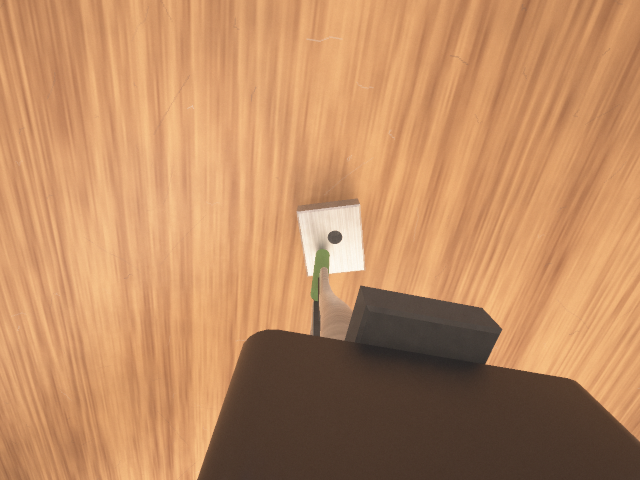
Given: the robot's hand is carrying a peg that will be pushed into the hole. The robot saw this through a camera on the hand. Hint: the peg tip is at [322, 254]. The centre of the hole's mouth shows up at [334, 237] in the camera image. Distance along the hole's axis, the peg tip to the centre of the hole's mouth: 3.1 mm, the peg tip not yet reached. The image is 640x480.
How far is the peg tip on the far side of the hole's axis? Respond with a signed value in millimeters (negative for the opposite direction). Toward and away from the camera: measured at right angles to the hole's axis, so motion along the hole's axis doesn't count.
11
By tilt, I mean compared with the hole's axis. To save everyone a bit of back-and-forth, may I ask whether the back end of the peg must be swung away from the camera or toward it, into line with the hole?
Toward
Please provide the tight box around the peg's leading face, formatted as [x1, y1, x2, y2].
[317, 249, 328, 259]
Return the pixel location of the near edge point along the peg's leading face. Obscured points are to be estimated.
[322, 249]
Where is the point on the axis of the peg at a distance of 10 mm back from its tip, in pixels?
[322, 262]
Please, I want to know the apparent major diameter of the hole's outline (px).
15 px
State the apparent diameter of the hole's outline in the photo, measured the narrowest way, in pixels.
14 px
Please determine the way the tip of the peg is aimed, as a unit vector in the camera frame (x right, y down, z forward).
[0.05, -0.48, 0.88]
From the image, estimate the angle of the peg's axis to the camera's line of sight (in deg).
31°
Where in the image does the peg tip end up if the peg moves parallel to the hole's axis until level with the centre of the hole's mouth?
[322, 252]
